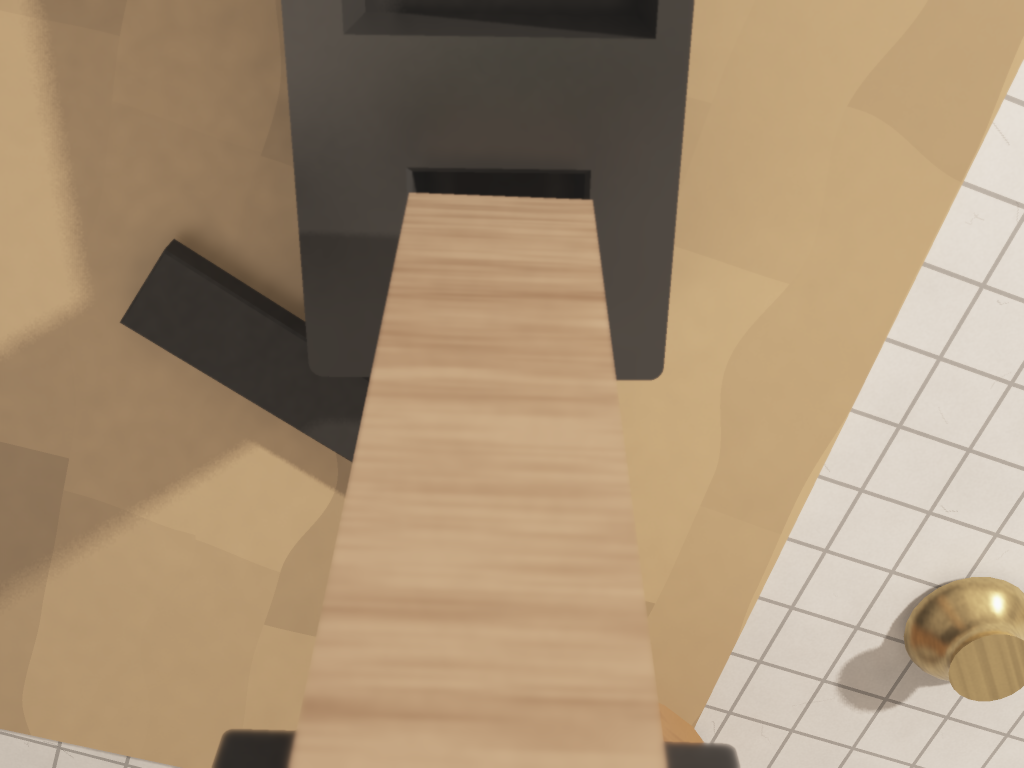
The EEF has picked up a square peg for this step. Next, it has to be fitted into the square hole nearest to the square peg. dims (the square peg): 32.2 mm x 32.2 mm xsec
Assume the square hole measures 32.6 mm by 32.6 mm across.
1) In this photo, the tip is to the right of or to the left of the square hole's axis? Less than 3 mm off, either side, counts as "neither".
neither

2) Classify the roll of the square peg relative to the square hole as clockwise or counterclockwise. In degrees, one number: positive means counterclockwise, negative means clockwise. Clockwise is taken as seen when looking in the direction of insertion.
-1

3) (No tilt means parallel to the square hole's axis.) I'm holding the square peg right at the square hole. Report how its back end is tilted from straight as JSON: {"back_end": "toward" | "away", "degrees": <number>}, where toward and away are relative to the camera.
{"back_end": "away", "degrees": 8}

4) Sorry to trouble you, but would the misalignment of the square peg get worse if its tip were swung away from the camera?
No

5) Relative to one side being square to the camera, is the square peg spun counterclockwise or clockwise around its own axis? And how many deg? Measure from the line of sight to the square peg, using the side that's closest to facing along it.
0°
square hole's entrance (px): (497, 256)
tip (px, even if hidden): (498, 274)
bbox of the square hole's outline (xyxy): [411, 172, 585, 334]
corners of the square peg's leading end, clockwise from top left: (416, 196), (584, 203), (572, 345), (418, 339)
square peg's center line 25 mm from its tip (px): (495, 346)
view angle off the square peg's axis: 28°
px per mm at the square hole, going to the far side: 4.9
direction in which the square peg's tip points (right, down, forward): [0.01, -0.56, 0.83]
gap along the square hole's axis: 10.5 mm
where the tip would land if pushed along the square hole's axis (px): (498, 255)
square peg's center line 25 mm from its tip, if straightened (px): (496, 327)
